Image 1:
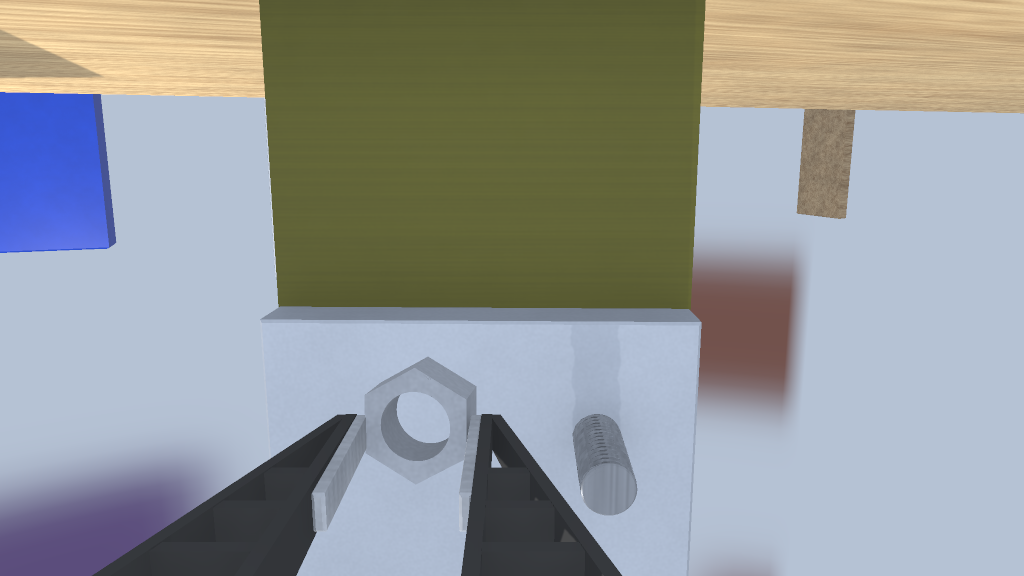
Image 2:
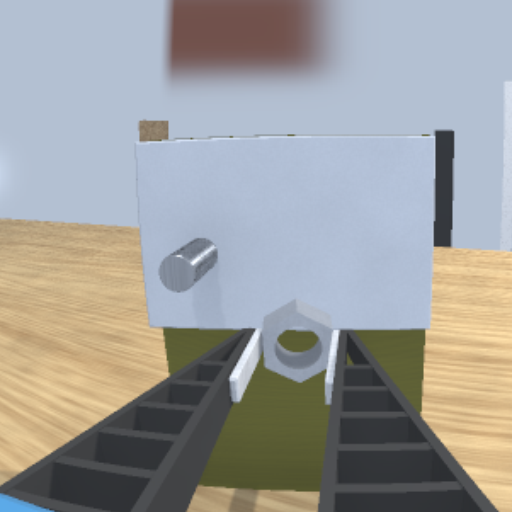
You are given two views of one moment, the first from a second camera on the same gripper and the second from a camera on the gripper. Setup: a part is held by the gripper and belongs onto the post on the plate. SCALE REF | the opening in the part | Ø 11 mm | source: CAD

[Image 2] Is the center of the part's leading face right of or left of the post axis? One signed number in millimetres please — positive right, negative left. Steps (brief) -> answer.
Leading end at (297, 332), post at (176, 274)
Gap along the axis ≈ 1.3 mm
Pushed straight on, it lands at (298, 330)
Its miss has a component of 118.8 px right
Scale that way ≈ 3.93 px/mm
Offset = 118.8 / 3.93 = 30.2 mm
Final answer: 30.2
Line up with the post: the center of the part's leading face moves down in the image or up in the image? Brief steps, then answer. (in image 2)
Leading end at (297, 332), post at (176, 274)
Gap along the axis ≈ 1.3 mm
Pushed straight on, it lands at (298, 330)
Its miss has a component of 55.8 px down in the image
Scale that way ≈ 3.88 px/mm
Offset = 55.8 / 3.88 = 14.4 mm
Final answer: up
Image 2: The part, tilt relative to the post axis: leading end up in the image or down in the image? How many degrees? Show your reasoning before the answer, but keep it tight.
Leading end at (297, 332)
10 mm back along its center line: (298, 351)
If it were straight, that would be at (293, 348)
The difference has a component of 3.1 px down in the image
At about 4.04 px/mm, that's 3.1 / 4.04 = 0.8 mm
Its tail end leans asin(0.8 / 10) = 5° that way, so its leading end points up in the image
Final answer: up, 5 degrees
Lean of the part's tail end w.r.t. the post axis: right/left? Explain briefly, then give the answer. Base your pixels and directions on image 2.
Leading end at (297, 332)
10 mm back along its center line: (298, 351)
If it were straight, that would be at (293, 348)
The difference has a component of 4.8 px right
At about 4.4 px/mm, that's 4.8 / 4.4 = 1.1 mm
Its tail end leans asin(1.1 / 10) = 6° that way, so its leading end points left
Final answer: right
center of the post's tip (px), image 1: (609, 490)
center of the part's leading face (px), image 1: (428, 411)
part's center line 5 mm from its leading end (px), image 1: (421, 420)
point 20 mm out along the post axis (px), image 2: (146, 297)
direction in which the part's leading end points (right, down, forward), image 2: [-0.13, -0.27, 0.95]
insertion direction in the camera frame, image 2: [-0.03, -0.19, 0.98]
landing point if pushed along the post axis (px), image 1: (429, 408)
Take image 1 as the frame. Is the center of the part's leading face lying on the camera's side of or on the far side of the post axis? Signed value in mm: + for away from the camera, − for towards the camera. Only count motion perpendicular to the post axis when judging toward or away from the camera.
-13.5
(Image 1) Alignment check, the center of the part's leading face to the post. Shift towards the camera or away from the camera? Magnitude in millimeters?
away, 13.5 mm
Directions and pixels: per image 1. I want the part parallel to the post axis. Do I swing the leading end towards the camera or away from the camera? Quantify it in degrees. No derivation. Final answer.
towards, 4 degrees
